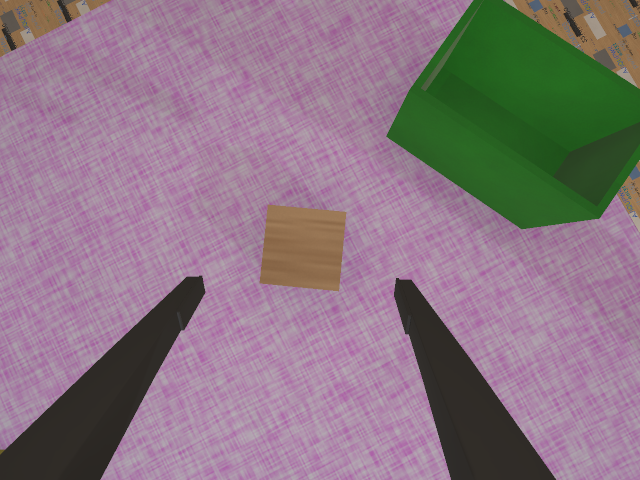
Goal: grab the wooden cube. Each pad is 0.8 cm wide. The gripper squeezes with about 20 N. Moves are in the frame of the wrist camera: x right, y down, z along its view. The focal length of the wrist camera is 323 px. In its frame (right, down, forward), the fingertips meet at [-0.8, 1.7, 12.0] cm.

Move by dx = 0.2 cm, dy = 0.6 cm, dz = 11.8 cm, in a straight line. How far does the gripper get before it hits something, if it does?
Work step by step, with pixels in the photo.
Path of the gripper's tip: [298, 285] to [312, 270]
Height above the table: 9.0 cm to -2.8 cm
After 8.9 cm, a finger hits the table at [254, 276].
Answer: About 8.9 cm
